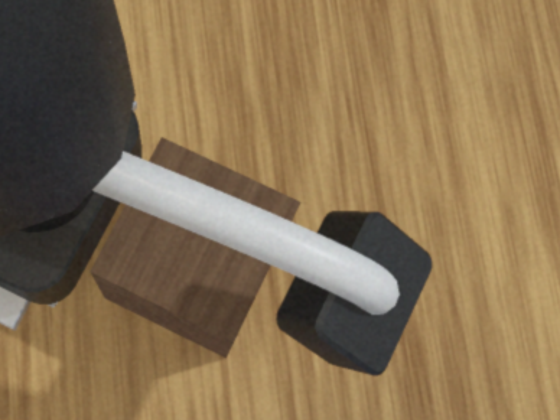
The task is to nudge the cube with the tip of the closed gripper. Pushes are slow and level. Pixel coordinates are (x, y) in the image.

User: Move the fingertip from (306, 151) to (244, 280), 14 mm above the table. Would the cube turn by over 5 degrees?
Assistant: Yes
